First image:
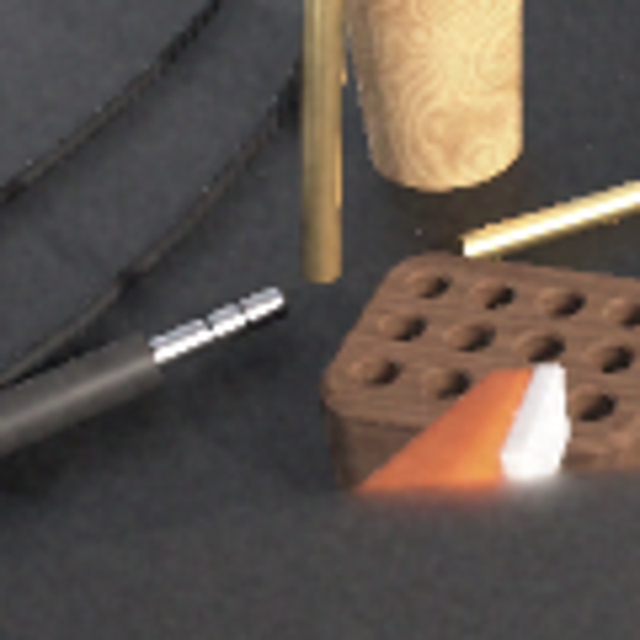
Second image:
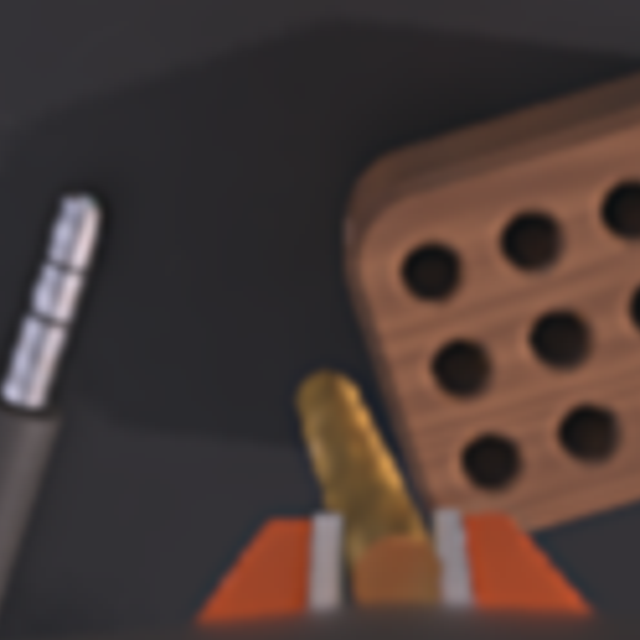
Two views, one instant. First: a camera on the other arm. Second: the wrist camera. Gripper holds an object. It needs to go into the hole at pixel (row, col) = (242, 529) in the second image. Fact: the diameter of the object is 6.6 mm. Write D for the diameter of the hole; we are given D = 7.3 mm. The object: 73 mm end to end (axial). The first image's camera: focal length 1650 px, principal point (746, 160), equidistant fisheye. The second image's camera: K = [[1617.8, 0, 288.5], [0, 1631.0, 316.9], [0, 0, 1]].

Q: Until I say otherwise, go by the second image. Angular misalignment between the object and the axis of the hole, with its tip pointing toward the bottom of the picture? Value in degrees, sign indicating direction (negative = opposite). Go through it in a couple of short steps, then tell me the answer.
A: Tip at (326, 400)
50 mm back along its center line: (367, 502)
If it were straight, that would be at (312, 565)
The difference has a component of 61.2 px toward the top of the picture
At about 11.18 px/mm, that's 61.2 / 11.18 = 5.5 mm
Its back end leans asin(5.5 / 50) = 6° that way, so its tip points toward the bottom of the picture
Answer: 6

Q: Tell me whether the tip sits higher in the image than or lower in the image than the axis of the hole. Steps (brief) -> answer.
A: Tip at (326, 400), hole at (529, 242)
Gap along the axis ≈ 6.6 mm
Pushed straight in, it lands at (327, 385)
Its miss has a component of 144.4 px toward the bottom of the picture
Scale that way ≈ 8.33 px/mm
Offset = 144.4 / 8.33 = 17.3 mm
Answer: lower

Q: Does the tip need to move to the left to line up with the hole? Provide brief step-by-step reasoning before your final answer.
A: Tip at (326, 400), hole at (529, 242)
Gap along the axis ≈ 6.6 mm
Pushed straight in, it lands at (327, 385)
Its miss has a component of 199.1 px to the left
Scale that way ≈ 8.51 px/mm
Offset = 199.1 / 8.51 = 23.4 mm
Answer: no

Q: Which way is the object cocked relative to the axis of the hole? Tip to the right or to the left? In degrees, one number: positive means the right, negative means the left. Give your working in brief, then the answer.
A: Tip at (326, 400)
50 mm back along its center line: (367, 502)
If it were straight, that would be at (312, 565)
The difference has a component of 54.5 px to the right
At about 11.77 px/mm, that's 54.5 / 11.77 = 4.6 mm
Its back end leans asin(4.6 / 50) = 5° that way, so its tip points to the left
Answer: -5
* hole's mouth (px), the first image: (492, 292)
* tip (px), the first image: (320, 271)
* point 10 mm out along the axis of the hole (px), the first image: (487, 245)
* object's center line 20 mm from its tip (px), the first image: (320, 170)
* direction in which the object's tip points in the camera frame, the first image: [-0.14, 0.86, 0.48]
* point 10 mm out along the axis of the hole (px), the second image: (538, 259)
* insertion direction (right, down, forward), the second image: [0.05, -0.23, 0.97]
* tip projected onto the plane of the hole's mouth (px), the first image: (325, 302)
